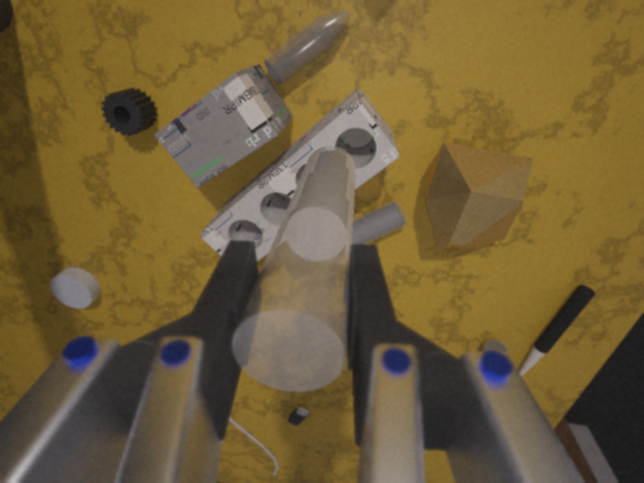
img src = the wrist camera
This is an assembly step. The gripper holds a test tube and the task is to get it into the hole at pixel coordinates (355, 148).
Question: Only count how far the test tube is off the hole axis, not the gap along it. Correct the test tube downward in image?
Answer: Yes
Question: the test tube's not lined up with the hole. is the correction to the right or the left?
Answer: to the right
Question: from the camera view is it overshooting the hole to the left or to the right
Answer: to the left
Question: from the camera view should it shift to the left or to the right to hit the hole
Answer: to the right
